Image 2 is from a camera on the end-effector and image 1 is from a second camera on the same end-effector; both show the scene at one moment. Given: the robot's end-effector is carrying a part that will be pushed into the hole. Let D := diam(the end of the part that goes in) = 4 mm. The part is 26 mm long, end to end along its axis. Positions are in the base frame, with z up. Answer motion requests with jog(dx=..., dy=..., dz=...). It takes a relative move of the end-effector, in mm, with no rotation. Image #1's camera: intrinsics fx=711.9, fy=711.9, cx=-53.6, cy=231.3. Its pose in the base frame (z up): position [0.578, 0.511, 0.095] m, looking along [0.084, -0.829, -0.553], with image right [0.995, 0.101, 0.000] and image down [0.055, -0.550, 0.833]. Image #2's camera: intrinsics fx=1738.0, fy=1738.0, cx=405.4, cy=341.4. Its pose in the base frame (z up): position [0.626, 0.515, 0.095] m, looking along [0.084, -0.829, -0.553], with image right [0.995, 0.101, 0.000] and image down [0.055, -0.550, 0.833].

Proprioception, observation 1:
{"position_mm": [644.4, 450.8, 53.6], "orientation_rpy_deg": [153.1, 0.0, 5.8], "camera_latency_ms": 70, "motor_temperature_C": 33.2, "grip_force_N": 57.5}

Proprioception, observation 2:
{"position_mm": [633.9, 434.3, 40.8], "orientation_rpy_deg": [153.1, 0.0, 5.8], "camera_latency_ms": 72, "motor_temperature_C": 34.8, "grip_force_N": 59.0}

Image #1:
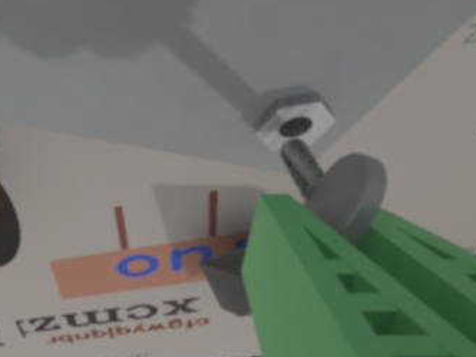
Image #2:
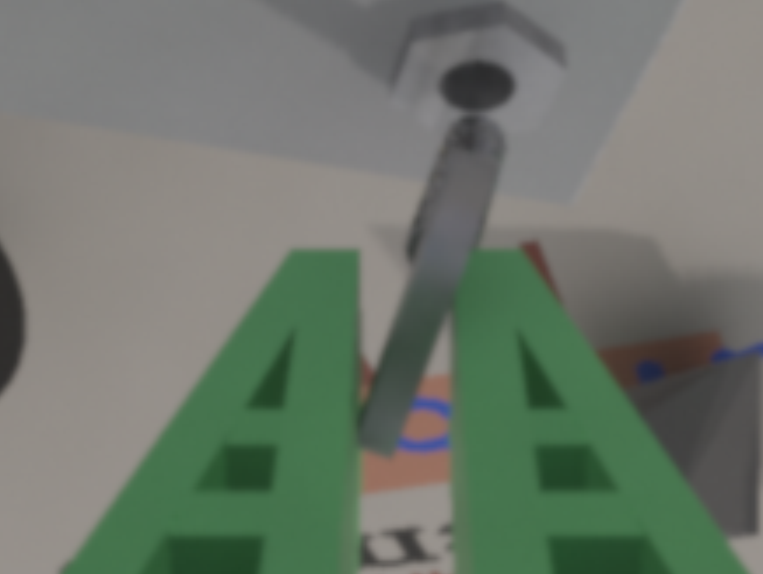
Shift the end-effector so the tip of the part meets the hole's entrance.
jog(dx=-0.2, dy=2.3, dz=-2.5)

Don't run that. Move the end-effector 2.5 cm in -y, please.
jog(dx=0.0, dy=-25.0, dz=0.0)

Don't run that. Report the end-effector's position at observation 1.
[644.4, 450.8, 53.6]

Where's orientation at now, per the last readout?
[153.1, 0.0, 5.8]

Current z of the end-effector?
40.8
